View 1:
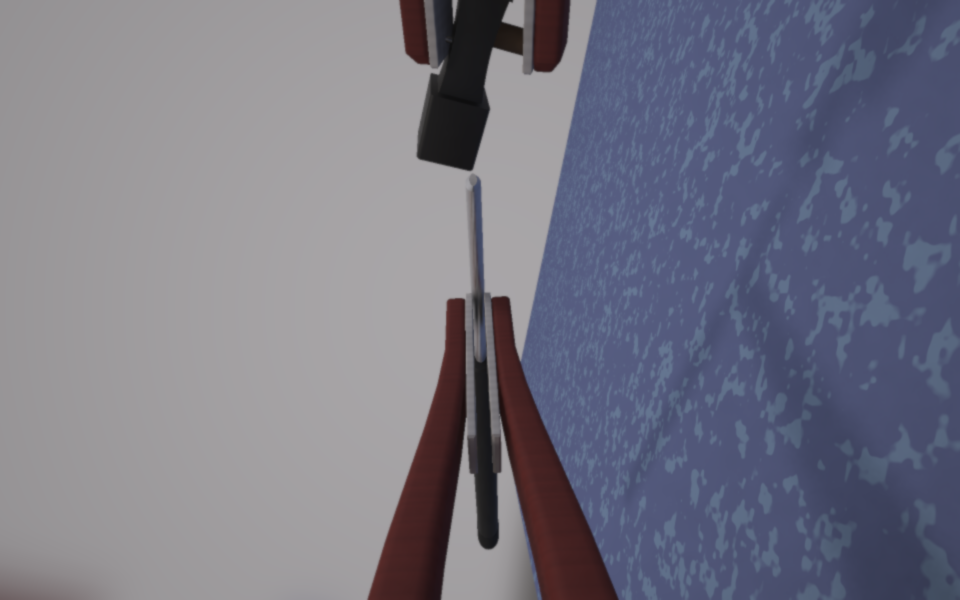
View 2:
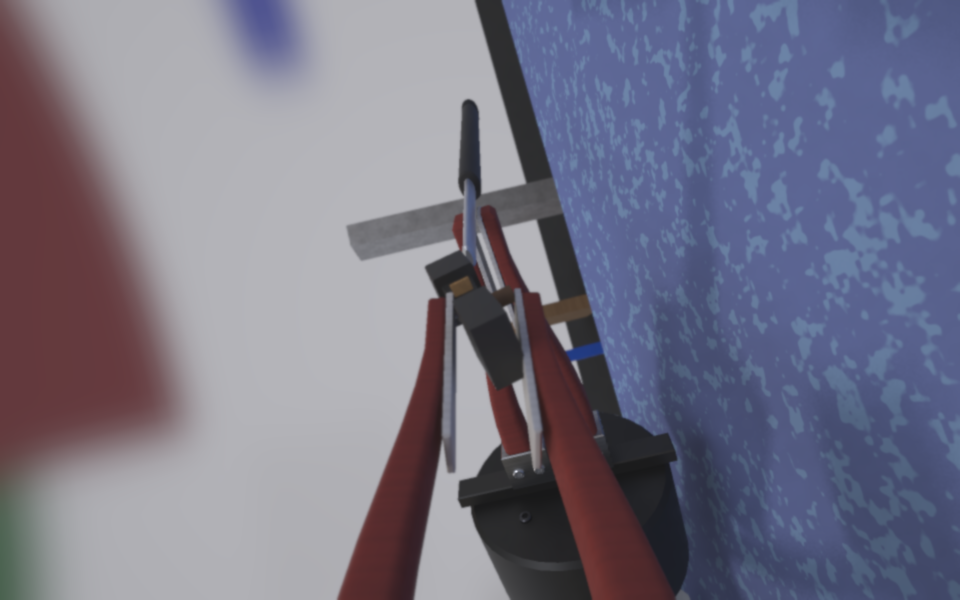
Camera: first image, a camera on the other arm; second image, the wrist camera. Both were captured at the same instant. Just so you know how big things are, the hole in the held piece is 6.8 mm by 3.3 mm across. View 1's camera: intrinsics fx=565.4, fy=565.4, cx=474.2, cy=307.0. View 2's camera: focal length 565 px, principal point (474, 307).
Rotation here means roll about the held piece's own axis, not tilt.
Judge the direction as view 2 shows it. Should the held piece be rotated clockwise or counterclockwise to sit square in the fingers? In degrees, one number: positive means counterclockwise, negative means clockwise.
-18
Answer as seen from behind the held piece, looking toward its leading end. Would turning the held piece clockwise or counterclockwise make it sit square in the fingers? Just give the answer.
Clockwise
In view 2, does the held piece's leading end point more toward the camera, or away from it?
Away
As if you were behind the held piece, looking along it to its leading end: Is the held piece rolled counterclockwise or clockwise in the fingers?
Counterclockwise
